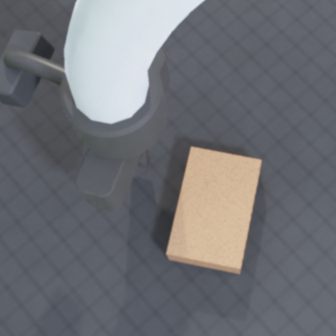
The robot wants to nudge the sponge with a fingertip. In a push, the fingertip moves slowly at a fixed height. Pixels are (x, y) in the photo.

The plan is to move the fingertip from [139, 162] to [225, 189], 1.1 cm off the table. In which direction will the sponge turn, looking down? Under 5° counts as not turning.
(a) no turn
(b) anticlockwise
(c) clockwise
c
